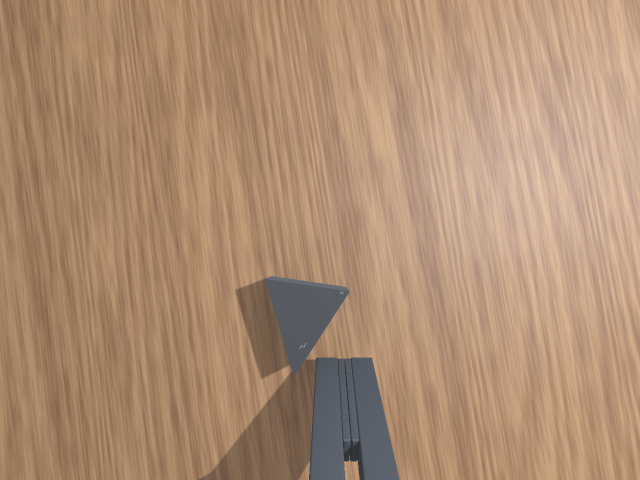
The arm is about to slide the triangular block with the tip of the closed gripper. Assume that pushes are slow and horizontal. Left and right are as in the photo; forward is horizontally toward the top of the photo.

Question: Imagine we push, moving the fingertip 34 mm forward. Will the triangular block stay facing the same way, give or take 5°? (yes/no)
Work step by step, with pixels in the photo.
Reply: The push goes from (343, 367) to (342, 281).
In the photo, it goes mostly up.
The center of mass is at (303, 311).
The push's line passes right of the center of mass.
Pushing up, right of the center of mass, turns it counterclockwise.
Answer: no
